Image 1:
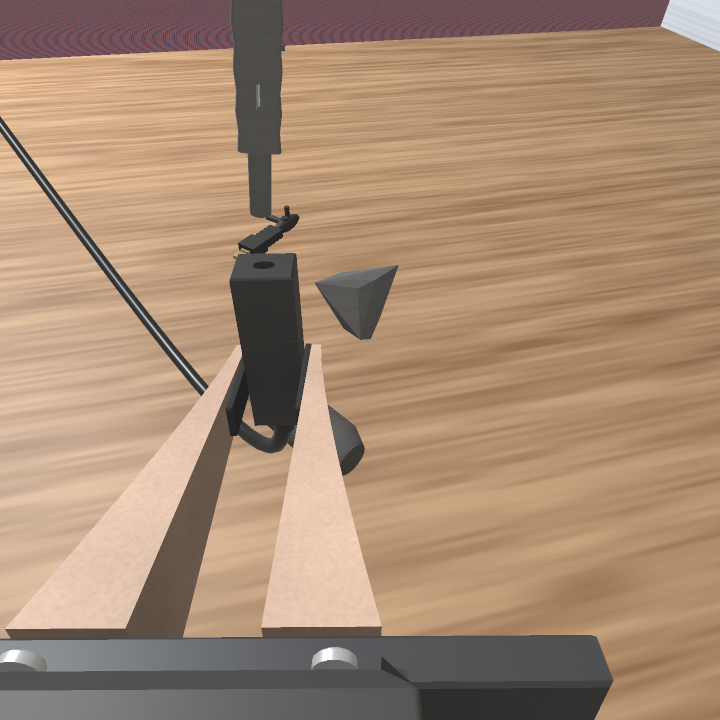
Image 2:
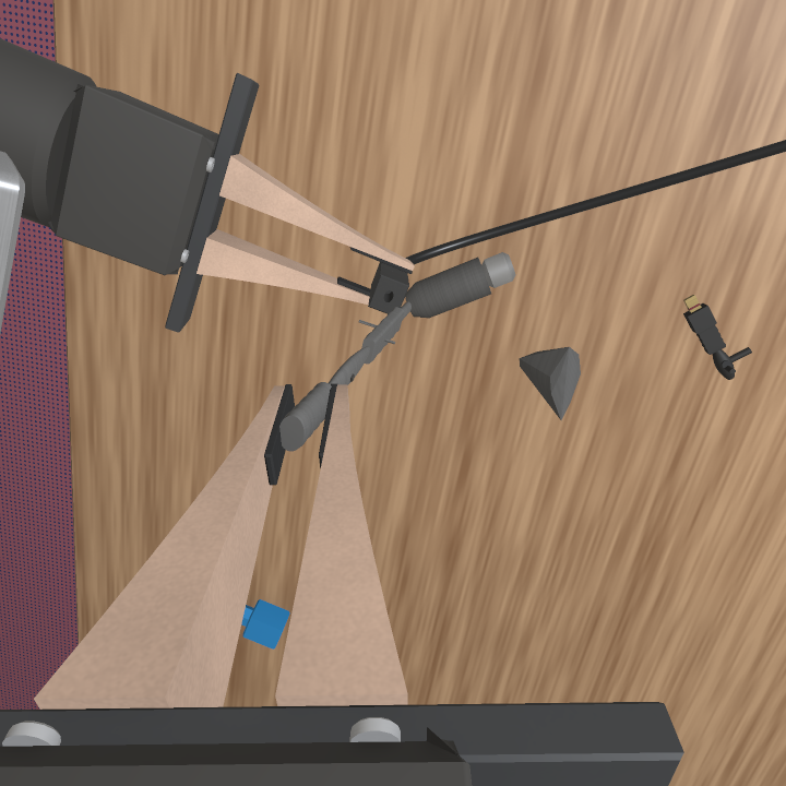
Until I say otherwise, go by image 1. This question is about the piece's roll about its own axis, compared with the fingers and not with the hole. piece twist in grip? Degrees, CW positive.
+16°
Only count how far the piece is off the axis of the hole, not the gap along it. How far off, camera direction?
6.9 mm too far from the camera.
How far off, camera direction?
6.9 mm too far from the camera.
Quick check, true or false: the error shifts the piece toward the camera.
False
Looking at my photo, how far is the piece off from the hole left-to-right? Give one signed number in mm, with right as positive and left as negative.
+0.7 mm
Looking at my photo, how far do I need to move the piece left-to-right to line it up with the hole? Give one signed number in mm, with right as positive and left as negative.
-0.7 mm
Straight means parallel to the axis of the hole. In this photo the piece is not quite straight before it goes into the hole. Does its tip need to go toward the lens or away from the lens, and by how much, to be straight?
Toward the lens, 15°
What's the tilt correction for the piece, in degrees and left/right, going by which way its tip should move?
5° right
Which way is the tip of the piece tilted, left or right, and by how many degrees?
Left, 5 degrees
